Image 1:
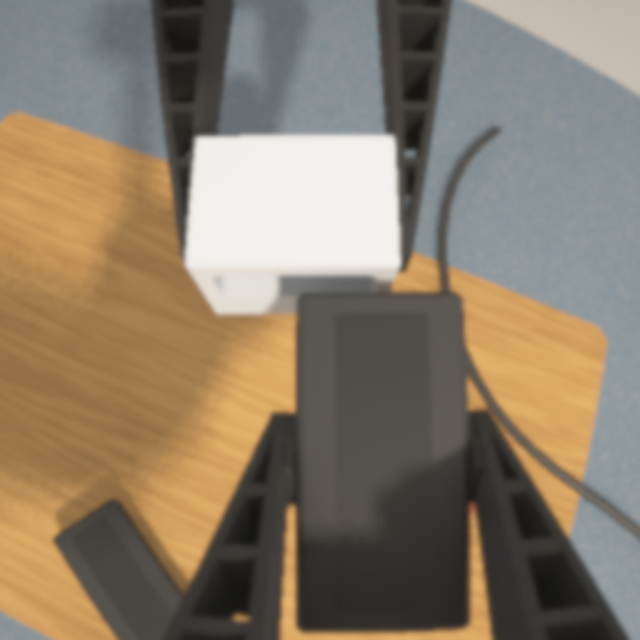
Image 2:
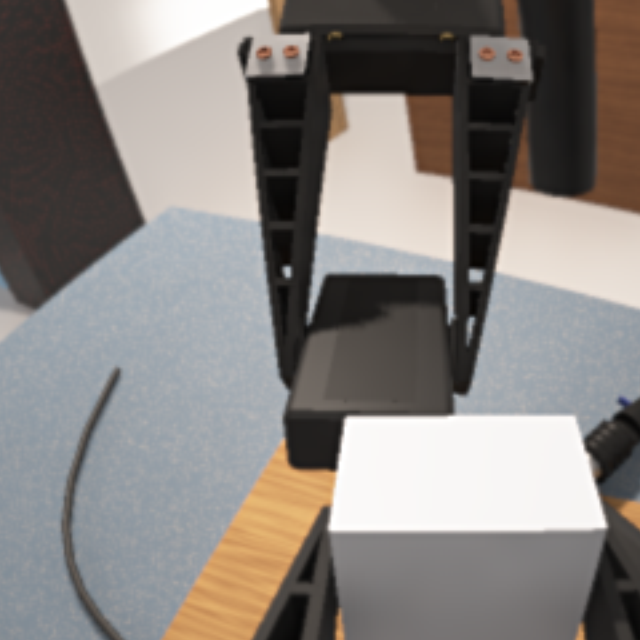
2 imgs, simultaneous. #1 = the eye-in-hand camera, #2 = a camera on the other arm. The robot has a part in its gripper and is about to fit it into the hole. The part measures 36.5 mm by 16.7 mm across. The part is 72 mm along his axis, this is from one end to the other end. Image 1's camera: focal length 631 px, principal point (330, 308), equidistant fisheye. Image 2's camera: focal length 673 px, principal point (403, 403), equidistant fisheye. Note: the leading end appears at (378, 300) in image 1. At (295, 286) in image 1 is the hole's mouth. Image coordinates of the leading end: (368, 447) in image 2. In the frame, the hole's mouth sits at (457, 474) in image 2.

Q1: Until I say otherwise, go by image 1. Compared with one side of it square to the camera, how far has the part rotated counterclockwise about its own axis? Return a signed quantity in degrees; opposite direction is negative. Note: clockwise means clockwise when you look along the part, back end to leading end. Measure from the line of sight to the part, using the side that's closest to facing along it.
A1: -3
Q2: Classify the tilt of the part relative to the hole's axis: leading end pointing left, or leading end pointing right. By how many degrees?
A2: 0°
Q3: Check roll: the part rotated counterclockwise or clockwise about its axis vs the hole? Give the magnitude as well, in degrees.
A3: Counterclockwise, 2°
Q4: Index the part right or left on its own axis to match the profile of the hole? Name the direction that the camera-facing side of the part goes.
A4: Right
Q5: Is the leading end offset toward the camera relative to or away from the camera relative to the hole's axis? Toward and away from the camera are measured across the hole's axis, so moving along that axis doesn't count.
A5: Toward
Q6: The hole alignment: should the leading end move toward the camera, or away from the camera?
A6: Away
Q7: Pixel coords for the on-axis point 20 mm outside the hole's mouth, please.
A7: (294, 371)
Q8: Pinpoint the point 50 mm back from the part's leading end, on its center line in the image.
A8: (381, 526)
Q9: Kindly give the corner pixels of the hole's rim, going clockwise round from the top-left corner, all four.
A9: (210, 275), (378, 275), (372, 296), (222, 296)
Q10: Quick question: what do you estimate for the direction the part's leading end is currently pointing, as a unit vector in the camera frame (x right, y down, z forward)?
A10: [0.00, -0.97, 0.26]
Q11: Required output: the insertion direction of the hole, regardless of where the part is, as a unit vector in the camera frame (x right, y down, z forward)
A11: [0.00, -0.97, 0.26]
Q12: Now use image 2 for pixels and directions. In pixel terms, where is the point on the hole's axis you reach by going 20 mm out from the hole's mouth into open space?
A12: (454, 418)
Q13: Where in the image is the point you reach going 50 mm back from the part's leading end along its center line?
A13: (380, 332)
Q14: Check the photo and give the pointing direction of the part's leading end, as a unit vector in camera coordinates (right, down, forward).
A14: [-0.02, 0.57, -0.82]
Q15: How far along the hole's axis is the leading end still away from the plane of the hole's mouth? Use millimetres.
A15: 4 mm
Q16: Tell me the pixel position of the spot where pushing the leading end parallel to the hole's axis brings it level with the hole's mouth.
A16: (367, 460)
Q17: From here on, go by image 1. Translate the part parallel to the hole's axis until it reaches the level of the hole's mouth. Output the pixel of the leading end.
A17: (378, 281)
